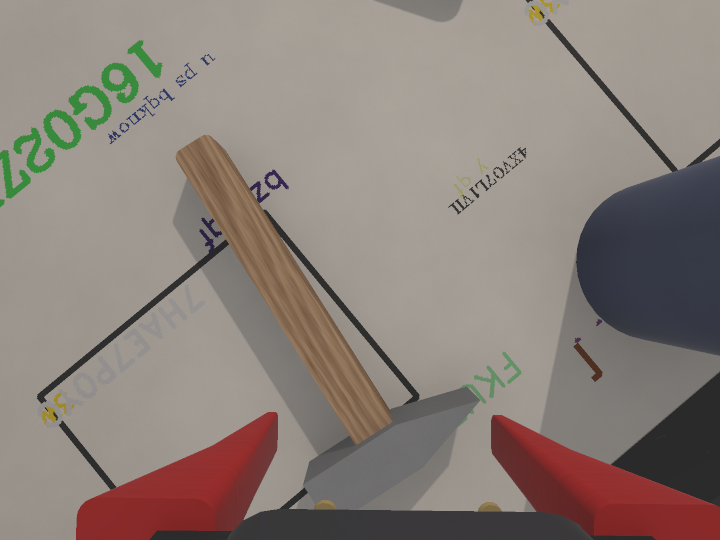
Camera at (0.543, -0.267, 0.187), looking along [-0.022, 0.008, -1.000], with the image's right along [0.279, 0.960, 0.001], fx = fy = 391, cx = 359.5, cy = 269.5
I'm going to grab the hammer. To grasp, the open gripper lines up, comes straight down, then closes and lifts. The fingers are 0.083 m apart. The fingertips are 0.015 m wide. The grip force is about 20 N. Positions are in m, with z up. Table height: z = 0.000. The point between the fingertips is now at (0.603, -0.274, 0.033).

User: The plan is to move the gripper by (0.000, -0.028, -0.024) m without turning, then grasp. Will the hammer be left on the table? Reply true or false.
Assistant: true

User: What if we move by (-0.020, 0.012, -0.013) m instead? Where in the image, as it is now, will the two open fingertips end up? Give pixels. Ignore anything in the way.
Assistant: (297, 365) and (493, 367)
